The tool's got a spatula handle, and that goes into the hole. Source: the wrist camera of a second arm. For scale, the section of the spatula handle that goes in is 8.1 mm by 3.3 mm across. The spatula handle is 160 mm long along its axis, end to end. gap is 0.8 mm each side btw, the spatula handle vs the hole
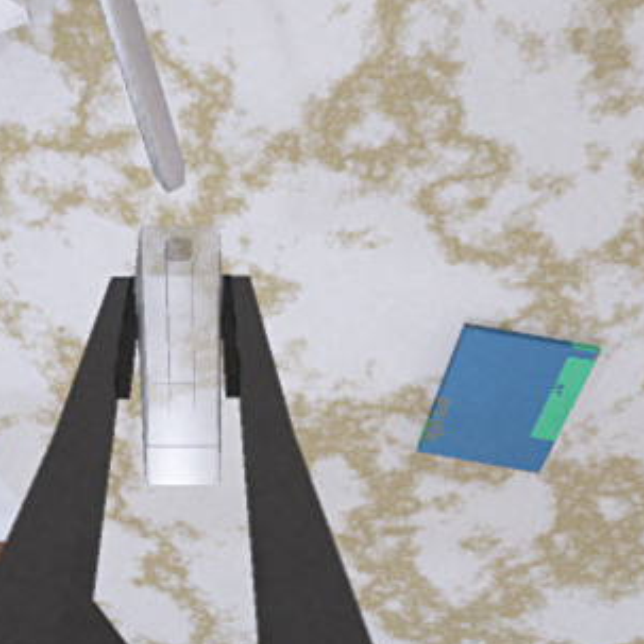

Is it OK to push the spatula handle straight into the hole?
No. Tilt the spatula handle's back end 16 degrees right and 9 degrees towards the camera, pivoting on its leading end. Roll it 39 degrees counterclockwise, as seen from its back end. Move the spatula handle 26 mm towards the camera. Then slide it straight in.

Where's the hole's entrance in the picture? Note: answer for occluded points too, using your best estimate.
[178, 248]

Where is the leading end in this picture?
[175, 188]

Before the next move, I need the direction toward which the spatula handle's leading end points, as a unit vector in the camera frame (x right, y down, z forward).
[0.29, 0.91, 0.31]

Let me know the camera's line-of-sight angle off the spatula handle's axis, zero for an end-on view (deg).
76

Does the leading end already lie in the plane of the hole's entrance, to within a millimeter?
Yes

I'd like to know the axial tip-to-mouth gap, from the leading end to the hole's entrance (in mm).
1

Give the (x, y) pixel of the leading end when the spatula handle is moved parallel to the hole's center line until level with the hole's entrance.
[175, 190]

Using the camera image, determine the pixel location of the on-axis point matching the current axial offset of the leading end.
[178, 246]
